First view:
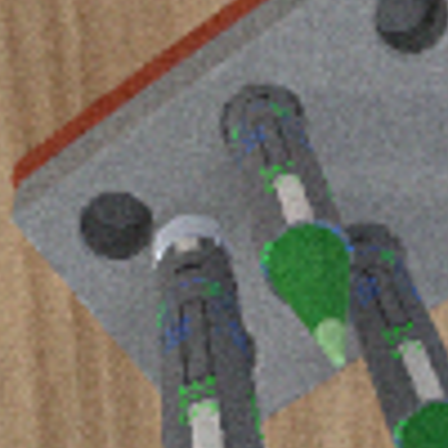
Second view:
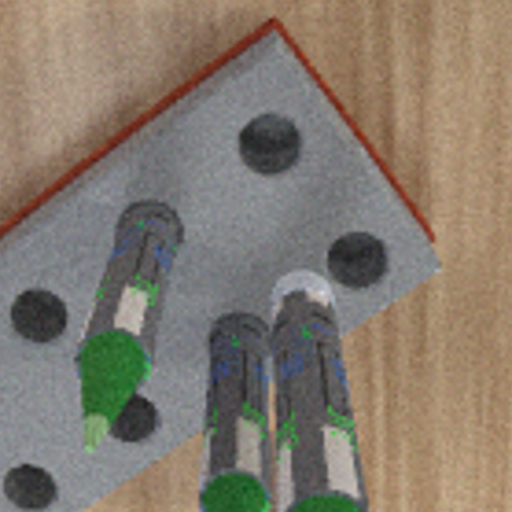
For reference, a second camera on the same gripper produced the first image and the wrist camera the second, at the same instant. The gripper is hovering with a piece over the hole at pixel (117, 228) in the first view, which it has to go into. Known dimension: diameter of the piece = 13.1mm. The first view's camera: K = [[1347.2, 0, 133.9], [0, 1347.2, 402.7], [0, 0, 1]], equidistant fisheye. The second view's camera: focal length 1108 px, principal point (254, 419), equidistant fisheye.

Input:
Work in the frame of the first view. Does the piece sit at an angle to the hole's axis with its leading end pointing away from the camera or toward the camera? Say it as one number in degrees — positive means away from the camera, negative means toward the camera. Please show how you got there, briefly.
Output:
If it were straight, the piece would be seen about 21° from end-on
It's seen about 21° from end-on
Its tail end leans 21 - 21 = 0°
Answer: 0

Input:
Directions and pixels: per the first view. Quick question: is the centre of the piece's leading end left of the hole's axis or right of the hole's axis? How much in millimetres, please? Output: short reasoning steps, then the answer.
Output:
Leading end at (192, 247), hole at (117, 228)
Gap along the axis ≈ 16.5 mm
Pushed straight in, it lands at (188, 215)
Its miss has a component of 71.5 px right
Scale that way ≈ 5.37 px/mm
Offset = 71.5 / 5.37 = 13.3 mm
Answer: right, 13.3 mm

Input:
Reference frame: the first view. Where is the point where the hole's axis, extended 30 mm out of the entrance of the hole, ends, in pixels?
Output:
(115, 290)

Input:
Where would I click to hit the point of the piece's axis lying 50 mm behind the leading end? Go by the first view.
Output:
(205, 373)

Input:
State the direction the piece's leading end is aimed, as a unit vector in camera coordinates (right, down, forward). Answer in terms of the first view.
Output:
[0.00, -0.46, 0.89]

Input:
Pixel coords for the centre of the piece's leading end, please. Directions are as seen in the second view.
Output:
(301, 297)

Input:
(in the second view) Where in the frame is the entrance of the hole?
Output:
(357, 262)

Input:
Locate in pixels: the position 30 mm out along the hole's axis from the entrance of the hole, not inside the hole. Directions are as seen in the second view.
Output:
(370, 311)

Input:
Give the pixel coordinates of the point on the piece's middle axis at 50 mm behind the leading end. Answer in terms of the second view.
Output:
(312, 402)

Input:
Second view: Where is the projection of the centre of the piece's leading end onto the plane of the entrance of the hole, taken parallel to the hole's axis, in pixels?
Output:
(298, 271)
